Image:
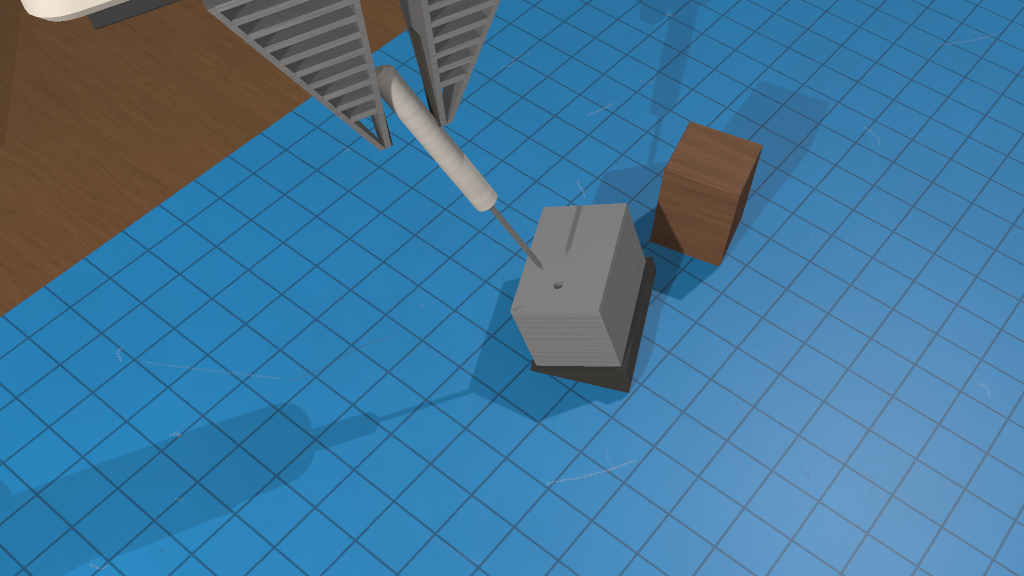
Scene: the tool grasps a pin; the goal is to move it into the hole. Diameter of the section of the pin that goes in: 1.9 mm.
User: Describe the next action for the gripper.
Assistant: Swing the pin's tail end 12° right, pivoting on its tip. Shift the pin 2.6 mm right and 0.6 mm away from the camera. Then push it straight in.
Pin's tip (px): (542, 269)
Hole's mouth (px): (558, 285)
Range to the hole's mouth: 36.7 cm
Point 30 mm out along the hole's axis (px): (531, 222)
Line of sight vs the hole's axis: 46°
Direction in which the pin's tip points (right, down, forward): [0.48, 0.55, 0.68]
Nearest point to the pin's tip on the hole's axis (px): (549, 264)
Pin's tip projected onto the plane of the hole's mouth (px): (551, 289)
